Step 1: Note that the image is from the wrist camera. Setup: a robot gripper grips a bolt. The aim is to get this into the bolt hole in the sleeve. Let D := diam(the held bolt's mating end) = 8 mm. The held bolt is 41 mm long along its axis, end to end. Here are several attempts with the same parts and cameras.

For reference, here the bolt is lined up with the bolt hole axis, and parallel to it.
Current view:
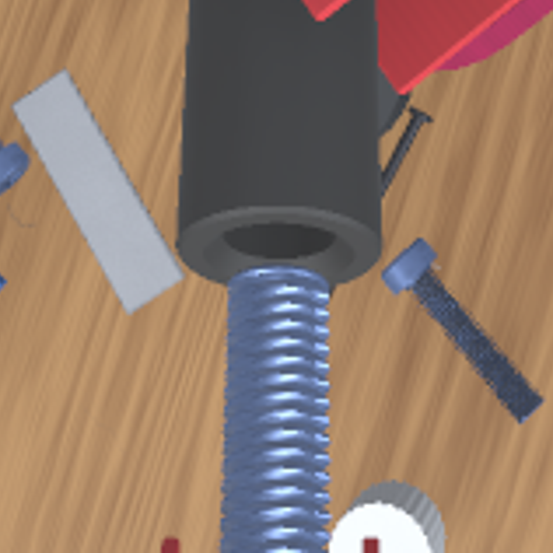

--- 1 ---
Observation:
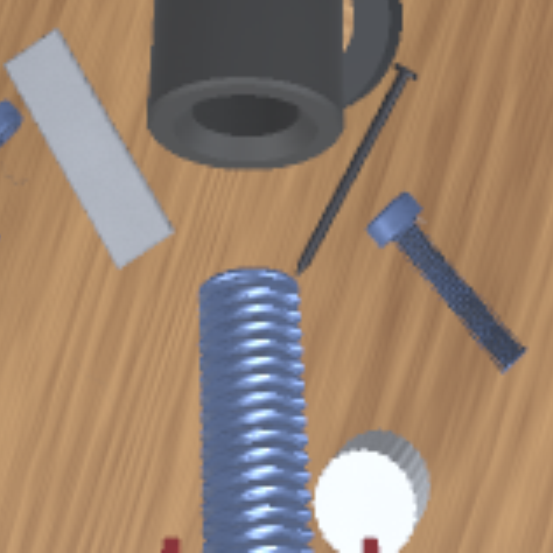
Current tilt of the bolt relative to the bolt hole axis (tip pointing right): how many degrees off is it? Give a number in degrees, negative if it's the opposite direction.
-3
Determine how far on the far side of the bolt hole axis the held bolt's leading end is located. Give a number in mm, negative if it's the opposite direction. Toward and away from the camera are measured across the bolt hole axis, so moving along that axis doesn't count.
1
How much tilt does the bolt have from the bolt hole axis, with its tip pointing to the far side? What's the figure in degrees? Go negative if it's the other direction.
2

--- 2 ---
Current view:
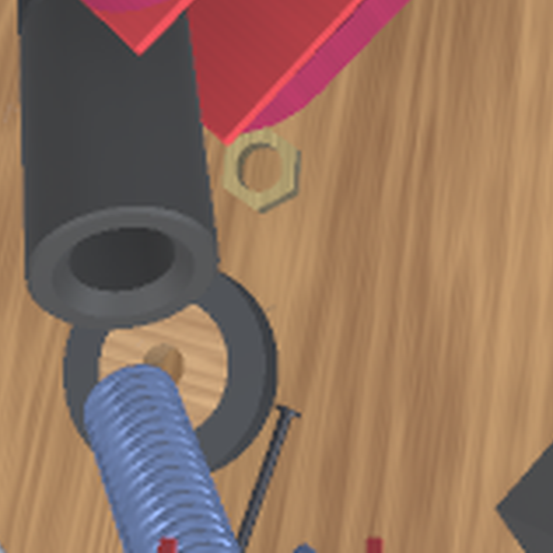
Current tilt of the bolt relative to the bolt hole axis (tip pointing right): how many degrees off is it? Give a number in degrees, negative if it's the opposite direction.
-10
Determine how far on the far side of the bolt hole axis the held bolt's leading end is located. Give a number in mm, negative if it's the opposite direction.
6
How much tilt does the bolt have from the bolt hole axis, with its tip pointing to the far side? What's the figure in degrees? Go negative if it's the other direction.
17

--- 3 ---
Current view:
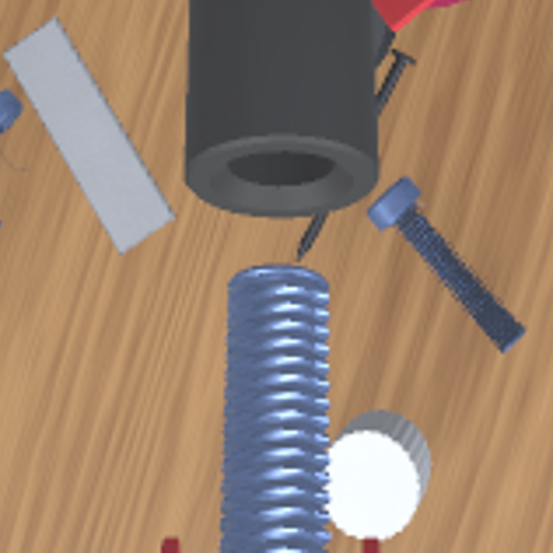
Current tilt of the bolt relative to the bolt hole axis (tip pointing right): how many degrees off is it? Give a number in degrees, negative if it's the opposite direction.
1
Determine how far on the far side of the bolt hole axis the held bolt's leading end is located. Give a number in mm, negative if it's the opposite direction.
-4
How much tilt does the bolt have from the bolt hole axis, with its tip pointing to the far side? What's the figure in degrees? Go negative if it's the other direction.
2

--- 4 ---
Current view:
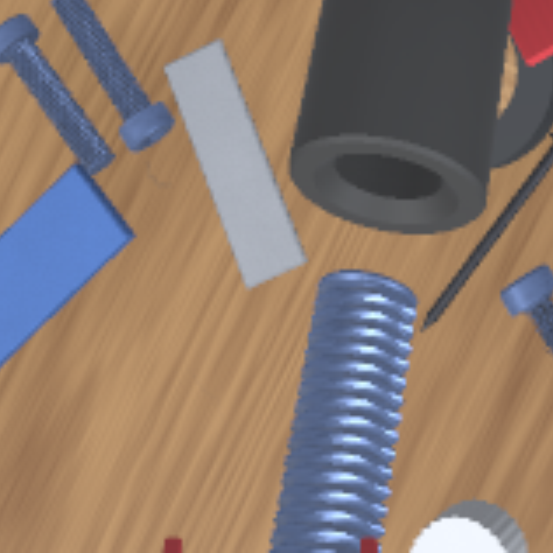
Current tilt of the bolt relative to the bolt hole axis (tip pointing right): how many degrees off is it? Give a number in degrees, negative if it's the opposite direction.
0
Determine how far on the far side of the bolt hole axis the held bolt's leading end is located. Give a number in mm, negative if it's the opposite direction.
0
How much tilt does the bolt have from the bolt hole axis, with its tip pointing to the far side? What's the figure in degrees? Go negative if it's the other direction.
0

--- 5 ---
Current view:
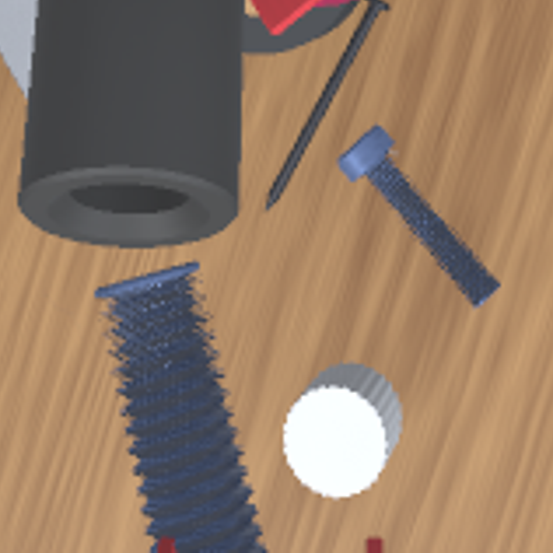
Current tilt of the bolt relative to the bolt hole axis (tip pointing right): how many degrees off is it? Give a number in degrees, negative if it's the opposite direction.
-17
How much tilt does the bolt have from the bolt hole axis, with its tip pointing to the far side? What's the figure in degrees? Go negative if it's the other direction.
-18

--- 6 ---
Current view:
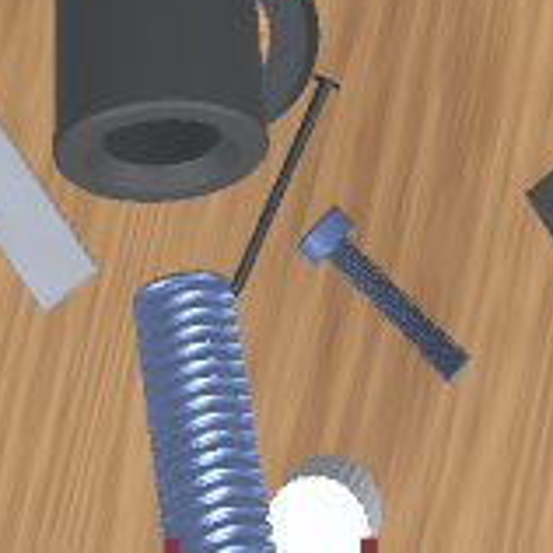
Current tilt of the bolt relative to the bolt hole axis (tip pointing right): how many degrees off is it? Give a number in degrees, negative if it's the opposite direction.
-6
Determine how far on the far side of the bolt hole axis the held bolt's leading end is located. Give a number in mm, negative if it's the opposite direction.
11
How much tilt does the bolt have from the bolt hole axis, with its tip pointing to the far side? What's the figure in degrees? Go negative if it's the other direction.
1

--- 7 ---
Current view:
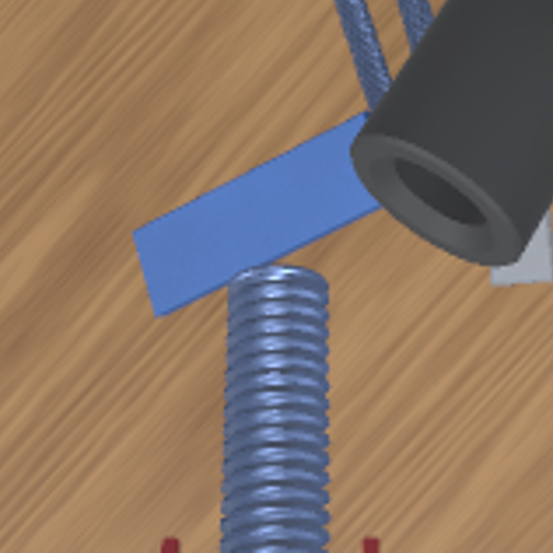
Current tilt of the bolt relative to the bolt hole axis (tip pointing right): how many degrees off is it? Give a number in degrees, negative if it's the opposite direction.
-32
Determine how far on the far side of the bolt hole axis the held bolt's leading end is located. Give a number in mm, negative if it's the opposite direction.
-2
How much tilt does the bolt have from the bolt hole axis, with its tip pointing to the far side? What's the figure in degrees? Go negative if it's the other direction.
8
